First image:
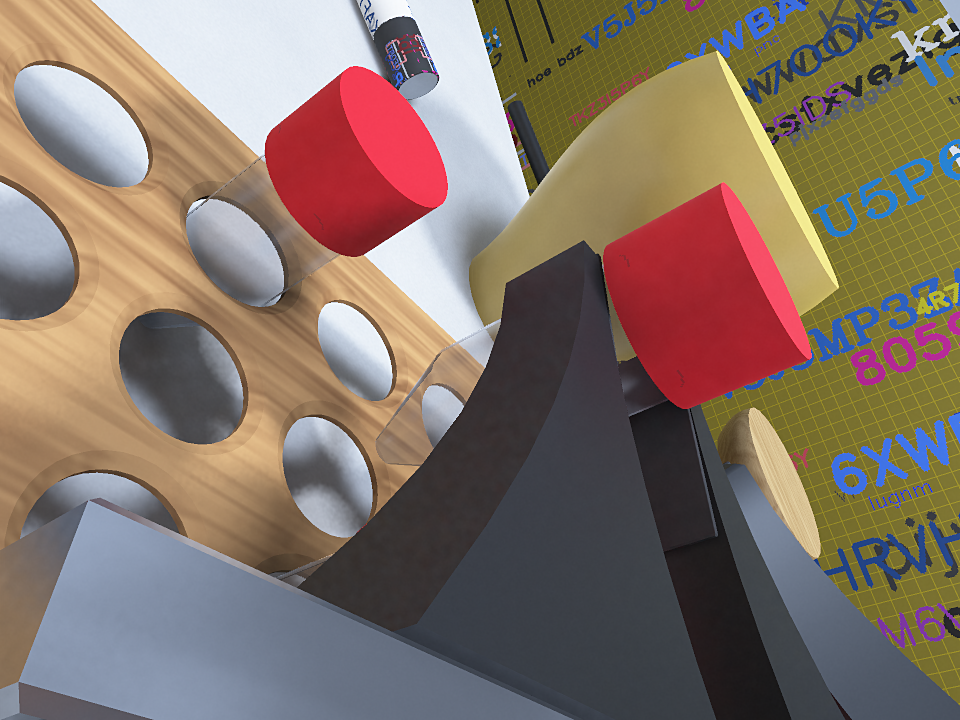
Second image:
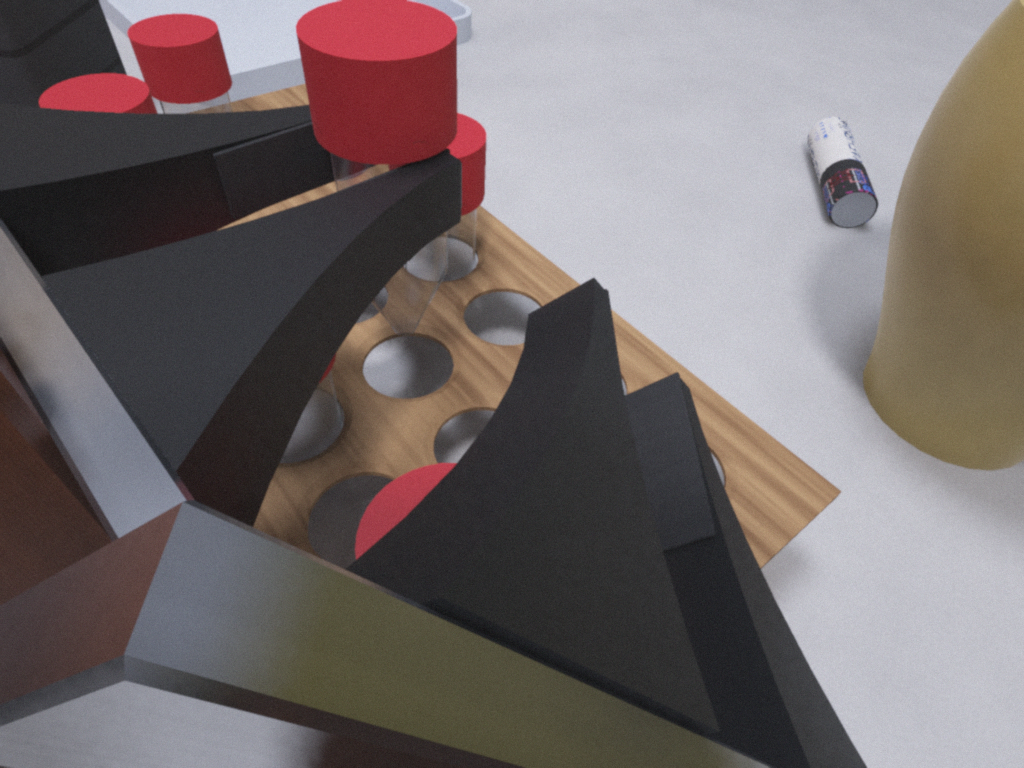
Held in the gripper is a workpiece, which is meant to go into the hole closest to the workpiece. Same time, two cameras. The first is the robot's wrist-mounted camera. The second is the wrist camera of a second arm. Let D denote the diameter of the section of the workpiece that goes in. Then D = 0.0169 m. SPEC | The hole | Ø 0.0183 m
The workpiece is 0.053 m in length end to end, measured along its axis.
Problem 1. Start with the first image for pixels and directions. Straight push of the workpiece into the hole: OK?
Yes. It's lined up and straight, so slide it straight in.
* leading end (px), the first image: [386, 449]
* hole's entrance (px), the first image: [338, 471]
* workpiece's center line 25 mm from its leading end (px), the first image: [539, 377]
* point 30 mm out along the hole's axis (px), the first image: [510, 389]
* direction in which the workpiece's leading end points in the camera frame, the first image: [-0.79, 0.40, 0.46]
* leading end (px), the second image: [404, 327]
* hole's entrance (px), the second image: [408, 360]
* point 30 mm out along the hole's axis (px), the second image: [397, 236]
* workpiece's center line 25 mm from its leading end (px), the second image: [394, 215]
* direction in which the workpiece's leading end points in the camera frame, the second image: [-0.06, 0.66, 0.75]
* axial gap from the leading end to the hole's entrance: 9.2 mm
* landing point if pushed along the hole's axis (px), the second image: [407, 360]
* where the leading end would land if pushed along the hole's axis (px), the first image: [338, 472]

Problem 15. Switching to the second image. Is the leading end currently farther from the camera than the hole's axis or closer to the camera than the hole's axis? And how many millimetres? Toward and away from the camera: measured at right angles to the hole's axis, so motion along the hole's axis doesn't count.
0.1 mm closer
